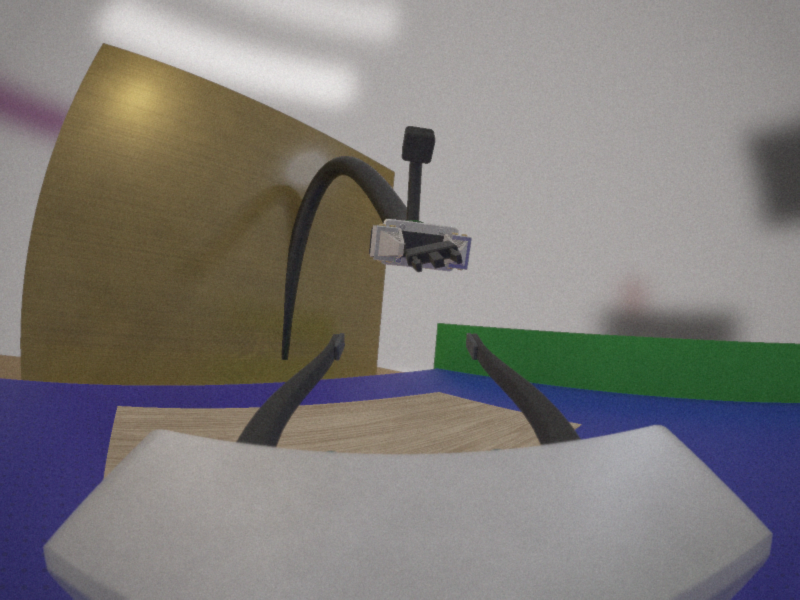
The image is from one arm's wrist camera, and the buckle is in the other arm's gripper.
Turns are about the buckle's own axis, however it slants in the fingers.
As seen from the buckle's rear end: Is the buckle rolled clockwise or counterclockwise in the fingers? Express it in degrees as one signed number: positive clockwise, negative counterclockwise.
+19
